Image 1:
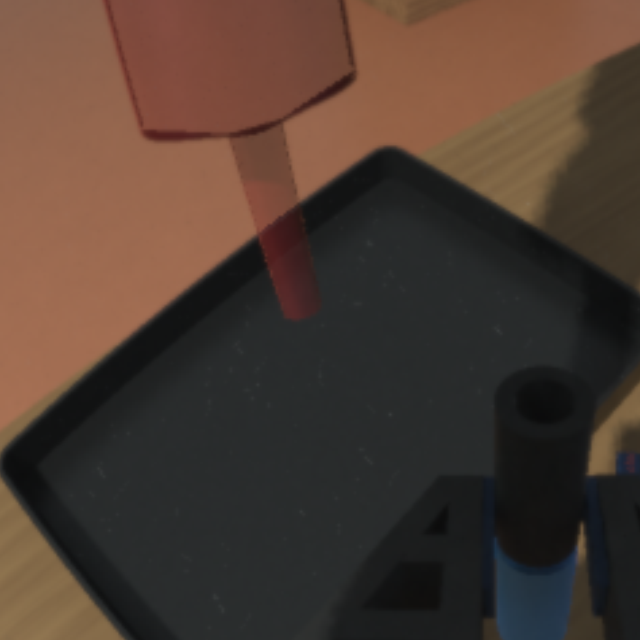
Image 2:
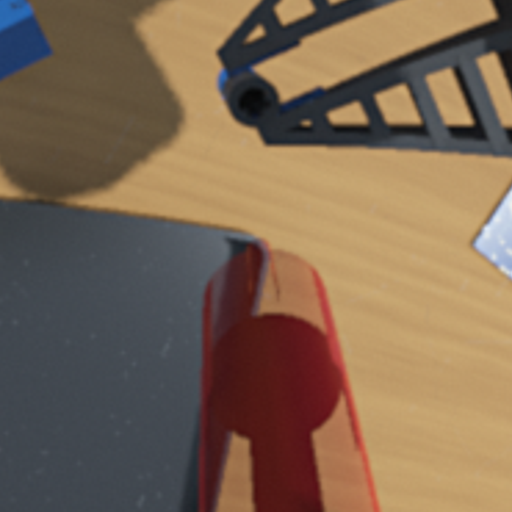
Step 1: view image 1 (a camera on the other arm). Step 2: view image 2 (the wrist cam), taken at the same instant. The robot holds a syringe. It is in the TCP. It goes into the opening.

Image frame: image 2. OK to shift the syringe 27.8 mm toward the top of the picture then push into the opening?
No. Tilt the syringe's tail end 3 deg to the right and 7 deg toward the top of the picture, pivoting on its tip. Then make that move, and slide it straight in.
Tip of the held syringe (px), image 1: (302, 308)
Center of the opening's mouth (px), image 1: (545, 401)
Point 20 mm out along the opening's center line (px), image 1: (553, 222)
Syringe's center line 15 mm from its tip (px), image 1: (268, 180)
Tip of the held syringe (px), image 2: (258, 247)
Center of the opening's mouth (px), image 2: (254, 102)
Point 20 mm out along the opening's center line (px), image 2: (265, 116)
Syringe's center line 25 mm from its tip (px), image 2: (265, 308)
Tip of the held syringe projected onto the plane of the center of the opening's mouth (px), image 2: (257, 244)
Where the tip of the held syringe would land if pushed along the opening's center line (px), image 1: (306, 324)
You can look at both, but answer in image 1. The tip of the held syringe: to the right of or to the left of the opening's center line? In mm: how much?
Left, 23.2 mm
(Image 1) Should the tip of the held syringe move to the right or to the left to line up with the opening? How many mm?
Right, 23.2 mm
